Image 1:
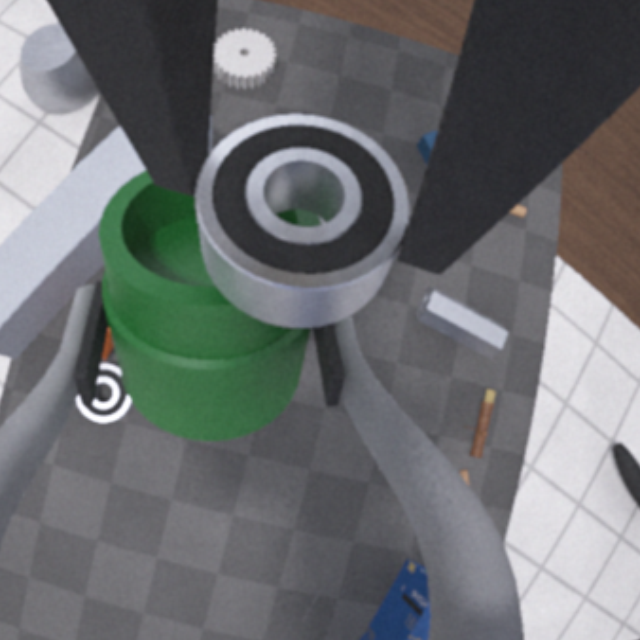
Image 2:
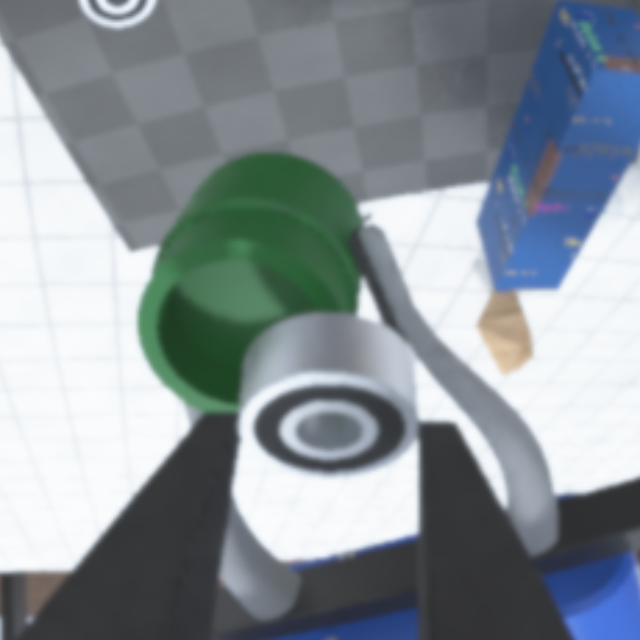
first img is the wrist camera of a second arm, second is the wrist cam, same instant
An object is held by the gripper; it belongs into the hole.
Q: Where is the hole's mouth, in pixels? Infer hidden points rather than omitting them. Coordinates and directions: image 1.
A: (209, 220)

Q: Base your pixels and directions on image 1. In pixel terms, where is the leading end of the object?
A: (297, 239)

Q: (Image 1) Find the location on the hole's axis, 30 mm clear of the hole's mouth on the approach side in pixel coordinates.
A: (210, 49)

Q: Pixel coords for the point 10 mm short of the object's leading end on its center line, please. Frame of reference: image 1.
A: (303, 200)

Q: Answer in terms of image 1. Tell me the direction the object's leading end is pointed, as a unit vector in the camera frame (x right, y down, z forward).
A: [0.00, 0.36, 0.93]

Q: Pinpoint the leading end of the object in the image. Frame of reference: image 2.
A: (329, 372)

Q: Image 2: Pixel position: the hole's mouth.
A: (239, 337)

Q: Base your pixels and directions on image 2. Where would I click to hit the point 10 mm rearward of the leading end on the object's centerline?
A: (329, 421)

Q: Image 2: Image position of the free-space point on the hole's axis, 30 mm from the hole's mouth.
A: (201, 454)

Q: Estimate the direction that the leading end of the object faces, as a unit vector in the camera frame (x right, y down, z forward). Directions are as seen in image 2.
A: [-0.04, -0.81, 0.59]

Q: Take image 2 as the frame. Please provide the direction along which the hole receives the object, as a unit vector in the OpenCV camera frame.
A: [0.02, -0.62, 0.78]

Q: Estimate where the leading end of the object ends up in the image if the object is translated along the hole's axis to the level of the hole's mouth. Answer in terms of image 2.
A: (331, 356)

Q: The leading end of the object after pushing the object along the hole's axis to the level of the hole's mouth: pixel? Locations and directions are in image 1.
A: (293, 261)

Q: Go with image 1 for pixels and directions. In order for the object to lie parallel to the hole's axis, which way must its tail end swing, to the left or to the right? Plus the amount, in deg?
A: right, 1 deg

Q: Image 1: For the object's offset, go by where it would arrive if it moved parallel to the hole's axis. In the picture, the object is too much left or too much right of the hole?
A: Too much right

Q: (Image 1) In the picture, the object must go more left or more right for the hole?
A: More left

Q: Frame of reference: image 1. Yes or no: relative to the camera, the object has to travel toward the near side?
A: No

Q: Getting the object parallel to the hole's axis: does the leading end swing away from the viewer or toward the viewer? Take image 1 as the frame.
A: toward

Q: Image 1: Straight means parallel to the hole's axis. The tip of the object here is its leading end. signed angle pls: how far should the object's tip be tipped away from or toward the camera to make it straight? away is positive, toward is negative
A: -16°
